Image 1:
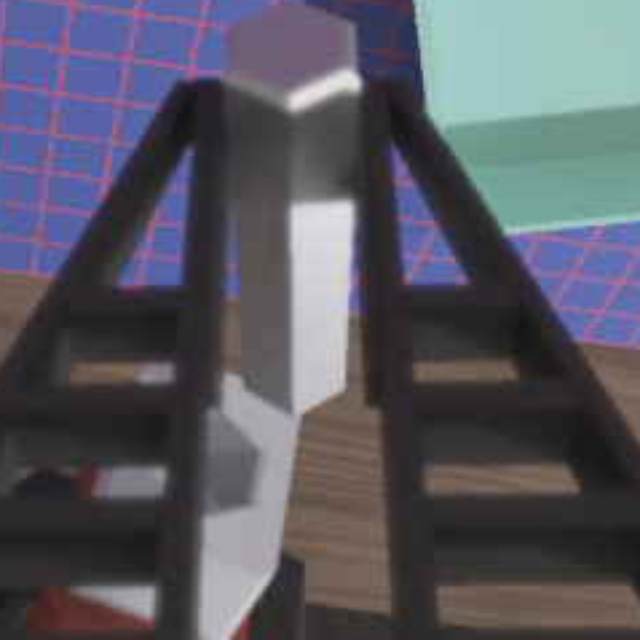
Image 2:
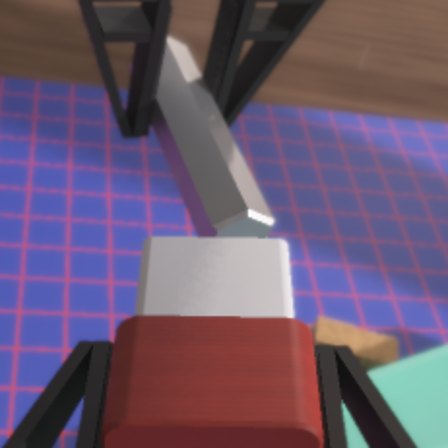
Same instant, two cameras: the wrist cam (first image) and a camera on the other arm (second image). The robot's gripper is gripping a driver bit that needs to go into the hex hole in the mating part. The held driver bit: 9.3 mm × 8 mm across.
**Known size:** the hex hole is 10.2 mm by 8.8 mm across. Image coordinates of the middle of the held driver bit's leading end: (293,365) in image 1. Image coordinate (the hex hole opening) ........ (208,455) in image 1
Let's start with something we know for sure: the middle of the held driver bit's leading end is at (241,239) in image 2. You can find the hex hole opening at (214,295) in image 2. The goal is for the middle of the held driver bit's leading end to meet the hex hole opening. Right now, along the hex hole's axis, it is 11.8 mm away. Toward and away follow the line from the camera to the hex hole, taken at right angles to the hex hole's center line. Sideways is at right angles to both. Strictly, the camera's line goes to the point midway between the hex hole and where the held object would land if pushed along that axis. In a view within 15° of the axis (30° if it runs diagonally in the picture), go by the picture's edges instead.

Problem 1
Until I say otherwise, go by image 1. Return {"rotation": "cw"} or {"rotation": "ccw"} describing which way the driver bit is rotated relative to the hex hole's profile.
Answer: {"rotation": "ccw"}
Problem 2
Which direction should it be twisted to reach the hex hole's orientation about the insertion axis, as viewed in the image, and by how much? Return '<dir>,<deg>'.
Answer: clockwise,10
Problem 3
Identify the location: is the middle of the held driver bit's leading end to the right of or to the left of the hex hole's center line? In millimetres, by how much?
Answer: 2.3 mm right
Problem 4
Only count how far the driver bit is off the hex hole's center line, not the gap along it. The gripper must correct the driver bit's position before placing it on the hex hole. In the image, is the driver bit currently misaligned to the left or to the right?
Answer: To the right
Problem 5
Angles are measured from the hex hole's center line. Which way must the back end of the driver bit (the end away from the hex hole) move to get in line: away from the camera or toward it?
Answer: Away from the camera
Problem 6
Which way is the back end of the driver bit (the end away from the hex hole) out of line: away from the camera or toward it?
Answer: Toward it
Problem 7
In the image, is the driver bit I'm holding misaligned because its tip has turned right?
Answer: Yes
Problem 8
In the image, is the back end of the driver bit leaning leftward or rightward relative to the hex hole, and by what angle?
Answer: Leftward, 16°
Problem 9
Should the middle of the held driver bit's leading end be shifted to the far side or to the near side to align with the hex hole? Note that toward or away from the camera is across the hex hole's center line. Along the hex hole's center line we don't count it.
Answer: near side
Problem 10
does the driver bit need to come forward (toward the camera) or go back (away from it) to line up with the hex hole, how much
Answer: forward, 3.1 mm
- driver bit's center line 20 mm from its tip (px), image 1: (292,217)
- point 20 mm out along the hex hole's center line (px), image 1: (288,315)
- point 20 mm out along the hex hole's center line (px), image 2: (216,183)
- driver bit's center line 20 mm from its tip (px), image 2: (191,132)
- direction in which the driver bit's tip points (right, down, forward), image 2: [0.31, 0.71, -0.63]
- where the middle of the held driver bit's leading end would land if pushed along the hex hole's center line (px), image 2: (242,310)
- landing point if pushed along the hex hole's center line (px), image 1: (246,443)
